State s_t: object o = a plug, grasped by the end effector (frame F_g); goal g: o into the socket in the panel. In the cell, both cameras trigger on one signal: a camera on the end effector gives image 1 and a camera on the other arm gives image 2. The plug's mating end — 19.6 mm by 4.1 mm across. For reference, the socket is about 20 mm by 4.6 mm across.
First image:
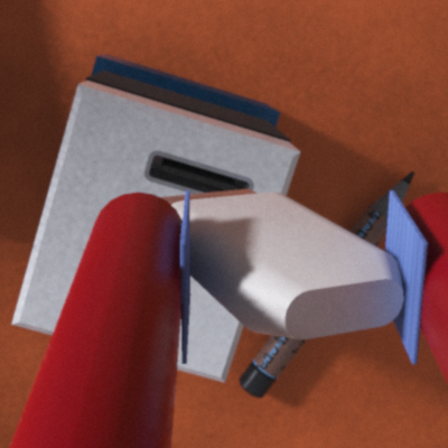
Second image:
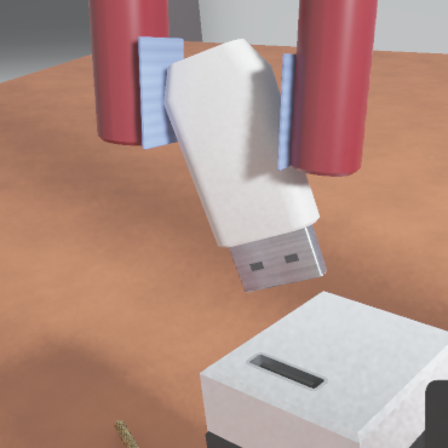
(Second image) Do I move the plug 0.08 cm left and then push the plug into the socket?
No. Tilt the plug's rear end 16° right and 14° to the near side, pivoting on its tip. Turn it 17° clockwise, as seen from its rear end. Then make that move, and slide it straight in.
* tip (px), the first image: (199, 204)
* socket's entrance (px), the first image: (199, 179)
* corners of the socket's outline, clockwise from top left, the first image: (154, 154), (250, 182), (243, 204), (147, 175)
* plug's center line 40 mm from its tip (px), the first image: (313, 285)
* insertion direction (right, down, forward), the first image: [-0.05, -0.19, 0.98]
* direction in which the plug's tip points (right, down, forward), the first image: [-0.39, -0.28, 0.88]
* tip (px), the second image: (285, 282)
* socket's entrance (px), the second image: (286, 371)
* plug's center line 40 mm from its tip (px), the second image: (220, 95)
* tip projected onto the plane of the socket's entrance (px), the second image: (289, 369)
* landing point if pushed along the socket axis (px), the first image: (196, 182)
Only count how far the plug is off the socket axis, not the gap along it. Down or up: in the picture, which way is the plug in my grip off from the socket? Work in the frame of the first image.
down
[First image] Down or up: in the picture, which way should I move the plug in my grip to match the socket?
up
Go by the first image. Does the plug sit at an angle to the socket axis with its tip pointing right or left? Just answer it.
left
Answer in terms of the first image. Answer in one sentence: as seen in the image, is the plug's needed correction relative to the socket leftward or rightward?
Its needed correction is rightward.
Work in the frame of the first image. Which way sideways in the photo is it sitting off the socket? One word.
left
